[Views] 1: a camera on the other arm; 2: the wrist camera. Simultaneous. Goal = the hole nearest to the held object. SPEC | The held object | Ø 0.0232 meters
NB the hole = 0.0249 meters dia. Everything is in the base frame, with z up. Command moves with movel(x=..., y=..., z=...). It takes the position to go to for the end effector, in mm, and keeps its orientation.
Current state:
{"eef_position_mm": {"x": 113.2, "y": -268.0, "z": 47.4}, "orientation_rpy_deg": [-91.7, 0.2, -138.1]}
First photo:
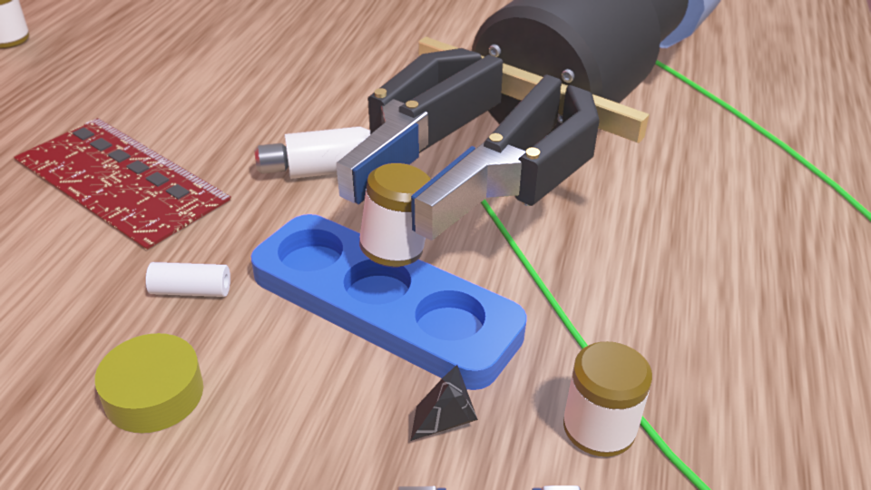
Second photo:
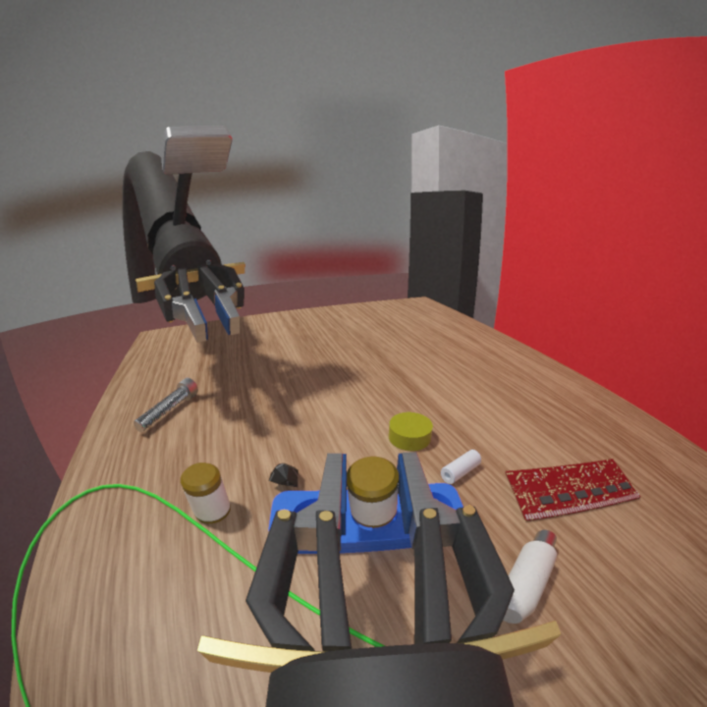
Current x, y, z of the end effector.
{"x": 113.2, "y": -268.0, "z": 47.4}

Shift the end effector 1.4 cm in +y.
movel(x=113.2, y=-254.0, z=47.4)

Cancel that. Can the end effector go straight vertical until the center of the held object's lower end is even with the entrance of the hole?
movel(x=113.2, y=-268.0, z=37.0)
